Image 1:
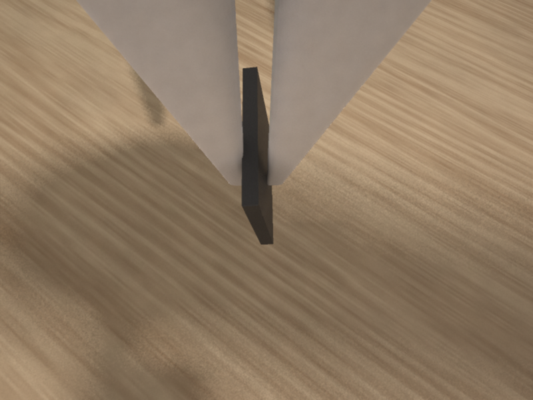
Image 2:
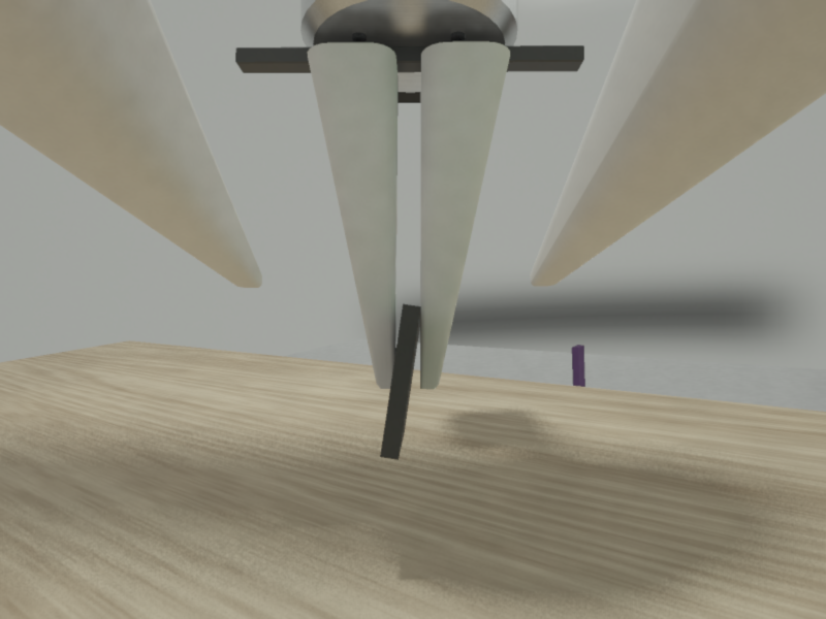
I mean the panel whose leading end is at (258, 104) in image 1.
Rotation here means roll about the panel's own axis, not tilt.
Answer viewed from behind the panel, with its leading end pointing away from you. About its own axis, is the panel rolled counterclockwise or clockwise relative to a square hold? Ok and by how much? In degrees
8 degrees counterclockwise
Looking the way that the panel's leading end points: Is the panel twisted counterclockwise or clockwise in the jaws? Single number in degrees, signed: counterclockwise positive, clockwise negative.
8
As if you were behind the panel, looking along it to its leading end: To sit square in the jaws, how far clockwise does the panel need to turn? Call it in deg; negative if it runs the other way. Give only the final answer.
8
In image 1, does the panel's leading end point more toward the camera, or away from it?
Away
